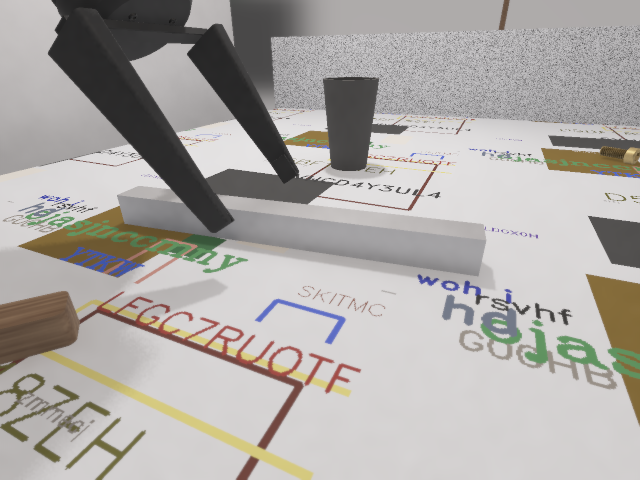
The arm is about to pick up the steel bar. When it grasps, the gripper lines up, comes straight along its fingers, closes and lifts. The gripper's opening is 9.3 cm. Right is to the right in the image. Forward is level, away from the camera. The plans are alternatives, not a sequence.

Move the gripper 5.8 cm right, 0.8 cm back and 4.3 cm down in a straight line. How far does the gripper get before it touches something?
About 4.3 cm

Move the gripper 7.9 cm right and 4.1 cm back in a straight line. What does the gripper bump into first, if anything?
Nothing

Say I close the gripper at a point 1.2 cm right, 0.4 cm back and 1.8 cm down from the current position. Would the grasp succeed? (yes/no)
yes
